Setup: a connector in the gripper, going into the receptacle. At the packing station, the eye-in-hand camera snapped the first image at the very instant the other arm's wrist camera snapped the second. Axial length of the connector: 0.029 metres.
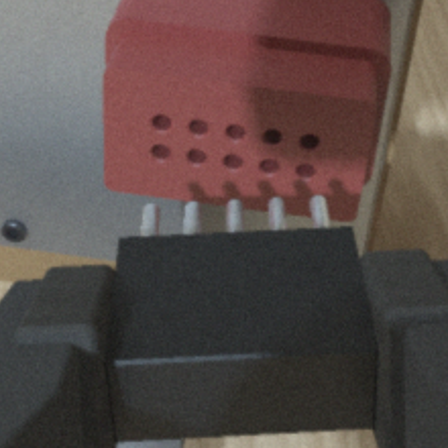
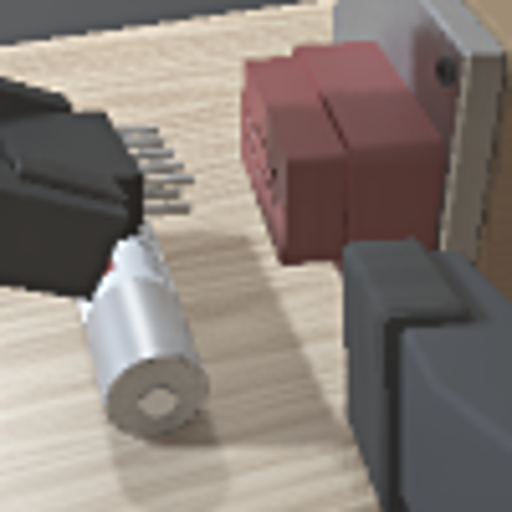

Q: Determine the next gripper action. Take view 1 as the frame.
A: Tilt the connector's back end 8° to the left and 6° away from the viewer, pivoting on its leading end. Roll it 6° clockwise, as seen from its back end. Shift the connector 2 mm to the left and 1 mm away from the viewer. Then guide it straight in.
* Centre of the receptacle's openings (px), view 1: (234, 148)
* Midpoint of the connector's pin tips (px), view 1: (235, 222)
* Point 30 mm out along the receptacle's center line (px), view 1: (200, 308)
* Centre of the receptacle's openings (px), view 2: (261, 157)
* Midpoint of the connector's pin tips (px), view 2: (172, 167)
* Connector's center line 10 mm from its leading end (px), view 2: (115, 171)
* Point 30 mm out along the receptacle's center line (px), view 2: (88, 170)
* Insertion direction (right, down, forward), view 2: [0.99, -0.06, 0.13]
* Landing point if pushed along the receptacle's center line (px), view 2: (264, 160)
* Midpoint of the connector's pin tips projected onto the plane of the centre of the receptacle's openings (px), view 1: (250, 146)
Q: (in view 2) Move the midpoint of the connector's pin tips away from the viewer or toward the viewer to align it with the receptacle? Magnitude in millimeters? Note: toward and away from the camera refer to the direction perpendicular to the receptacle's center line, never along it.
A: Away, 2 mm
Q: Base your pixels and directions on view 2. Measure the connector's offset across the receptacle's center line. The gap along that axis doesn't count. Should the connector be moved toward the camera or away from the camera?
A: away from the camera
